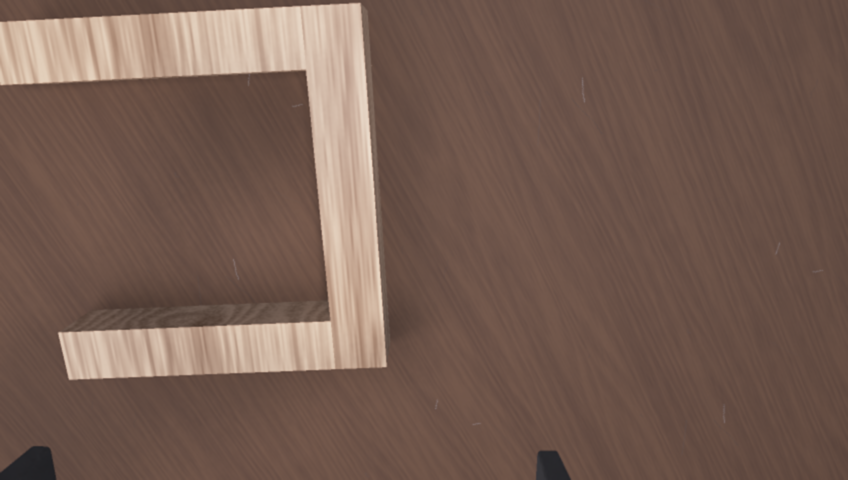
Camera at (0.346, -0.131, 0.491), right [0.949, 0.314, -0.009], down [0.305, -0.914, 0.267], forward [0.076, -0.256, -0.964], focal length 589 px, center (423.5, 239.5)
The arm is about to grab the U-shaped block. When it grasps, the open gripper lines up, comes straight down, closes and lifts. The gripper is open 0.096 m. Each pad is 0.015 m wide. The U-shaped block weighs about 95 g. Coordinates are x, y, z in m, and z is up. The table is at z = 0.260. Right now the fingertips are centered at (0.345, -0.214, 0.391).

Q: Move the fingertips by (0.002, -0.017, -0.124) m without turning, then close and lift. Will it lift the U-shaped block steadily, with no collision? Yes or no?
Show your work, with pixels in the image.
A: Open fingertips: (240, 314) and (473, 316)
Their height above the table: 0.007 m
Way in: a finger hits the U-shaped block at (216, 325).
Answer: No

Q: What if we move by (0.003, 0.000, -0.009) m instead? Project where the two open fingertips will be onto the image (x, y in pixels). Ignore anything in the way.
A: (93, 454) and (539, 458)
